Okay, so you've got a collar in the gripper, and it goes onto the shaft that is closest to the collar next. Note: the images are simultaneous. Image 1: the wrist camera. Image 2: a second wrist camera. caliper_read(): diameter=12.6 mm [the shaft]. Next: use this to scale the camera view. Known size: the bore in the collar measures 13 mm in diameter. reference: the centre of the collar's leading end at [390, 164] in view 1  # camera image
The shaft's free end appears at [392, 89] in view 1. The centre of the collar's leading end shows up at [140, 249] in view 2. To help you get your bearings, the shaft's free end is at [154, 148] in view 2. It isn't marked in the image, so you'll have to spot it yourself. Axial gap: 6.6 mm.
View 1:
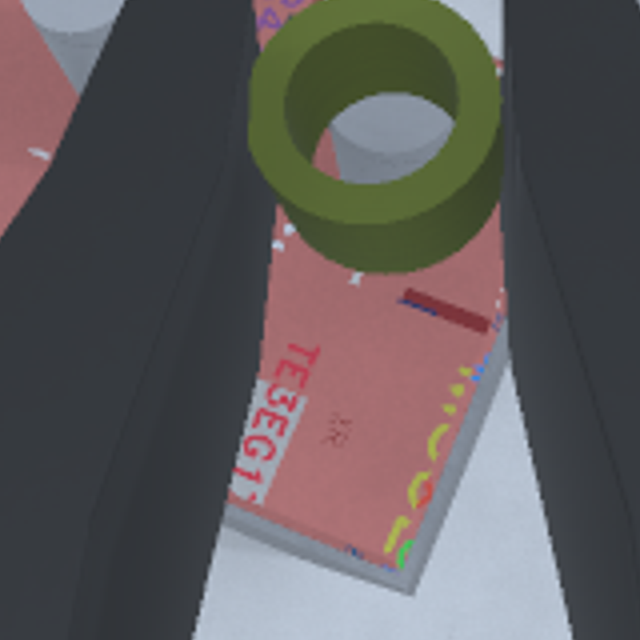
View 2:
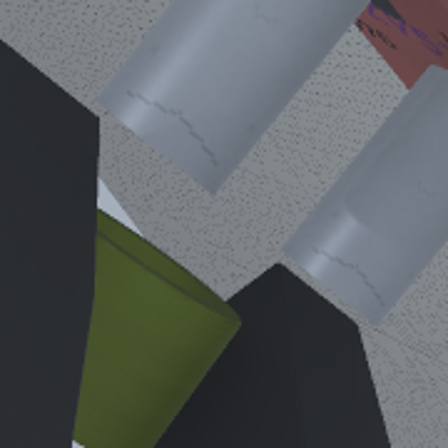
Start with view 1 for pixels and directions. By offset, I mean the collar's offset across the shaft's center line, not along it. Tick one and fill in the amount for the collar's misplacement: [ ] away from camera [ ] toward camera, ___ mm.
Toward camera, 10 mm
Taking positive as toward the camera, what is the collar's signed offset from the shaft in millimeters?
+10 mm
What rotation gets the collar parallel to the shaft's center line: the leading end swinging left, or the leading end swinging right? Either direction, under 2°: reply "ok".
left
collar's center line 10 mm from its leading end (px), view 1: [375, 117]
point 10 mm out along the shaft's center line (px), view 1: [387, 39]
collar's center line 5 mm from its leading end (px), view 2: [103, 302]
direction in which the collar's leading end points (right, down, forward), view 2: [0.57, -0.81, -0.13]
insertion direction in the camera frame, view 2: [0.63, -0.77, -0.09]
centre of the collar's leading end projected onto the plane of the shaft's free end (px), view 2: [195, 181]
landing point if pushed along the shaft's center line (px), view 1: [393, 192]
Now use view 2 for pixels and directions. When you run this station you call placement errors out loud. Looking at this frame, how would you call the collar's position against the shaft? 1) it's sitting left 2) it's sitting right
2
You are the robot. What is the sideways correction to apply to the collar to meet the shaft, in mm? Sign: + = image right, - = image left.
-4 mm
